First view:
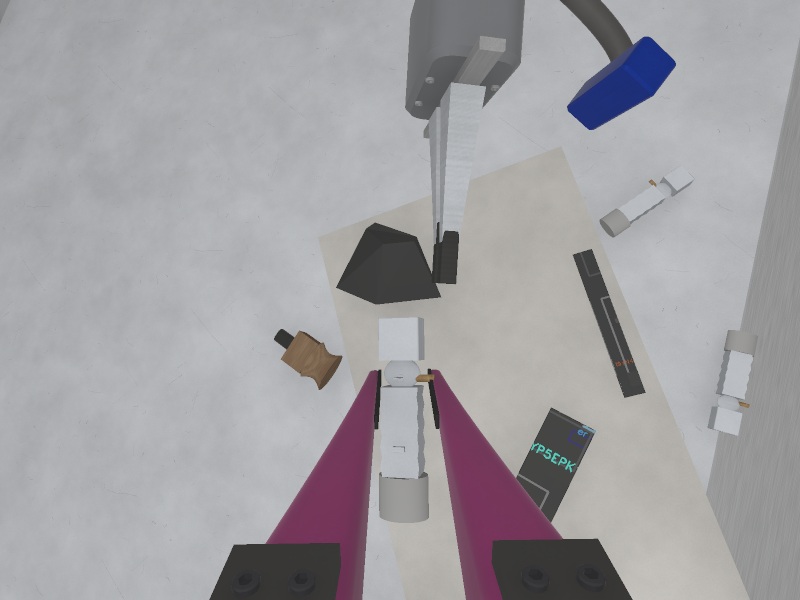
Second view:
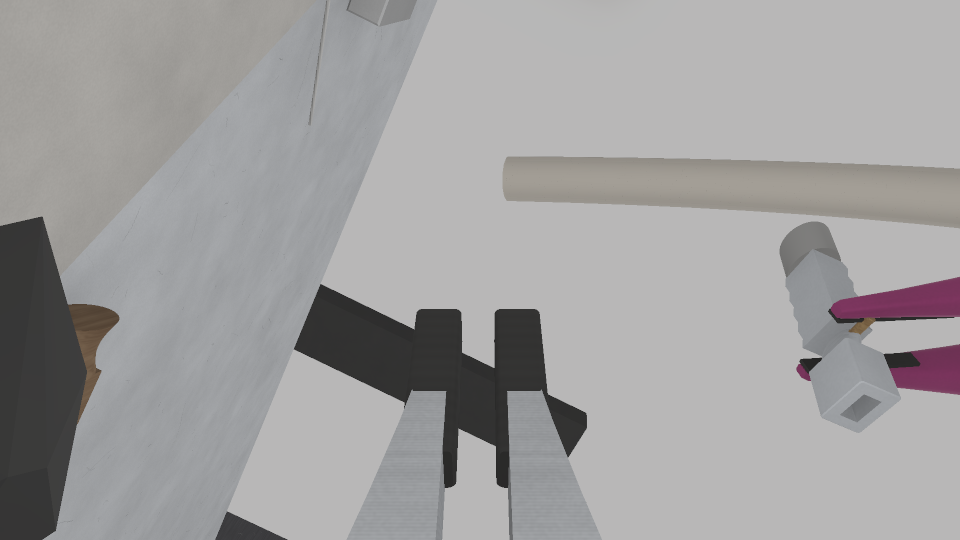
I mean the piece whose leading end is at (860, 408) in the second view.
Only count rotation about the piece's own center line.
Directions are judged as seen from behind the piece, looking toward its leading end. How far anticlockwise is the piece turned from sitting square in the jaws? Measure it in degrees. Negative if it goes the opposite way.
15

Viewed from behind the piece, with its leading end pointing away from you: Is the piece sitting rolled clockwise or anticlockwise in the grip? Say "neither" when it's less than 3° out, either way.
Anticlockwise

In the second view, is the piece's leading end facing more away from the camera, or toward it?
Toward
